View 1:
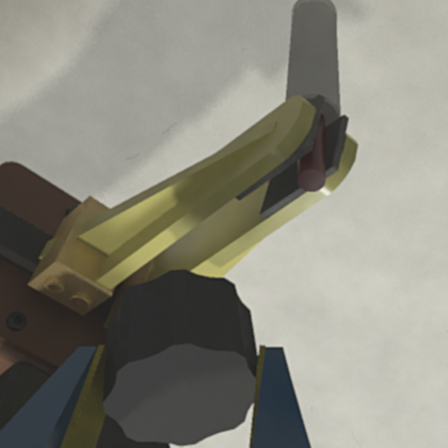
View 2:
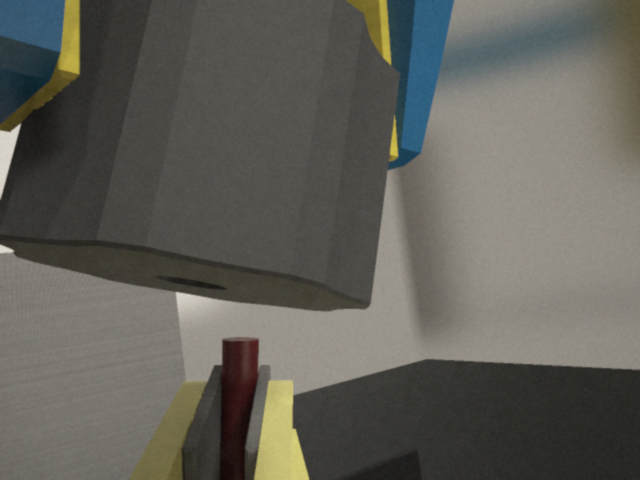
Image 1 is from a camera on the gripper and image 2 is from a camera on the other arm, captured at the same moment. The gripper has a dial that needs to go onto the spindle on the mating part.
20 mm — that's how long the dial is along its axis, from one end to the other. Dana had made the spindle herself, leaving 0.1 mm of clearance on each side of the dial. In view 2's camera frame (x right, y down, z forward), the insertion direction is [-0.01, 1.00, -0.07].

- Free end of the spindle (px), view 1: (311, 180)
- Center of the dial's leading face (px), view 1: (180, 320)
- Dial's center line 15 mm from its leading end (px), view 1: (183, 378)
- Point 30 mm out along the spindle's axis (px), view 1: (309, 290)
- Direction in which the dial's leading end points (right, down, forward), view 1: [-0.19, -0.56, 0.81]
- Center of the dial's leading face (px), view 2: (191, 283)
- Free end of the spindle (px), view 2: (240, 339)
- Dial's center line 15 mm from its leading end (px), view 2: (224, 112)
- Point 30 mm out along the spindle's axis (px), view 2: (244, 144)
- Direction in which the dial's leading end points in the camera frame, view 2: [-0.14, 0.97, -0.20]
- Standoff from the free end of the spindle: 8.9 mm
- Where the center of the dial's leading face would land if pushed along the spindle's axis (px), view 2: (189, 394)
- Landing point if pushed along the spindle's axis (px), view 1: (187, 289)
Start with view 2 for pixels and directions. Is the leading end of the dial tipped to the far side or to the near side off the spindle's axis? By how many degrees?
Near side, 6 degrees
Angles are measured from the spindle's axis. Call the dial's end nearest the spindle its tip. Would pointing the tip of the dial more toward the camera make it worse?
Yes
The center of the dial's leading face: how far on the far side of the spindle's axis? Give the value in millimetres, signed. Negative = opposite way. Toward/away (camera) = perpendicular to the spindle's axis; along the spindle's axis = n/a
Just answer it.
-39.9
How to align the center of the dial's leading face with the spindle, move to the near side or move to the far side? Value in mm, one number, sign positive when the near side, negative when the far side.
-39.9
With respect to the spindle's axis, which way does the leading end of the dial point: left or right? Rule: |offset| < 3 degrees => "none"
Left
